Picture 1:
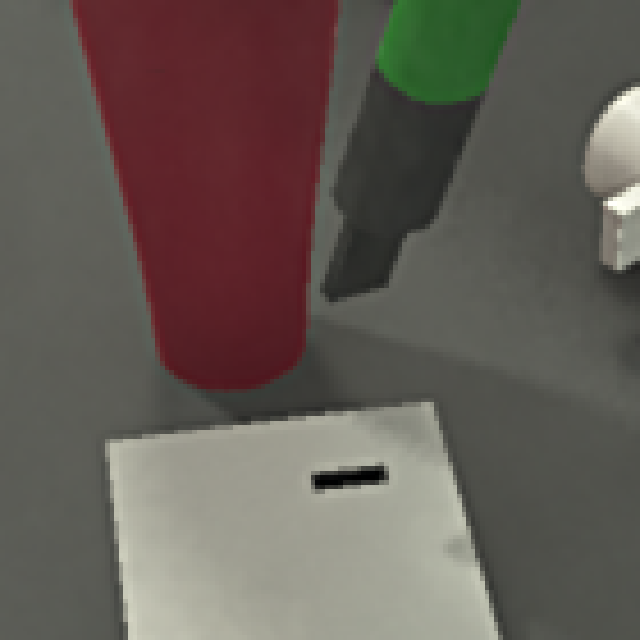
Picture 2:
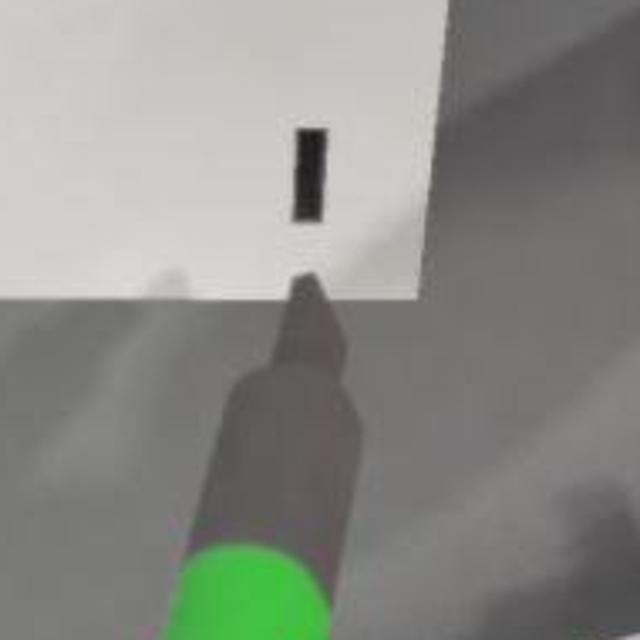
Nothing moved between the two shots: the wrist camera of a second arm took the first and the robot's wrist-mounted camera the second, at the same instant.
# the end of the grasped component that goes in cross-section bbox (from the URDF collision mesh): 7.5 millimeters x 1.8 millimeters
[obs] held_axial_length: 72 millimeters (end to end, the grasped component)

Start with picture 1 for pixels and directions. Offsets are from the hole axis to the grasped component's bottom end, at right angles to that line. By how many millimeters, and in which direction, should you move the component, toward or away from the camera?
1 mm toward the camera
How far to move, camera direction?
1 mm toward the camera.
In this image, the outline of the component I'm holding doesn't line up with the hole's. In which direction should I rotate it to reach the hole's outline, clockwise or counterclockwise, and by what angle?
Clockwise, 23.5°.
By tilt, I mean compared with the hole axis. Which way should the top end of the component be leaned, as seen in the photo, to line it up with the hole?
Left
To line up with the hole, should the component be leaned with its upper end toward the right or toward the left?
Its upper end should be leaned toward the left.
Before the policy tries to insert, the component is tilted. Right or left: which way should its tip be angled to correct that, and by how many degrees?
Right, 15.0 degrees
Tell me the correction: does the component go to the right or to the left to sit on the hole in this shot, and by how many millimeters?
To the left, 1 millimeter
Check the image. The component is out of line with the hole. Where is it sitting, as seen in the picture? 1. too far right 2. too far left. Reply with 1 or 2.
1
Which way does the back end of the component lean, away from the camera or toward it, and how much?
Toward the camera, 6.2 degrees.
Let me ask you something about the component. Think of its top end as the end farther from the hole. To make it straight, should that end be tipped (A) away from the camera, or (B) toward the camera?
A
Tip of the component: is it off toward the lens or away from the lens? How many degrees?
Away from the lens, 6.2°
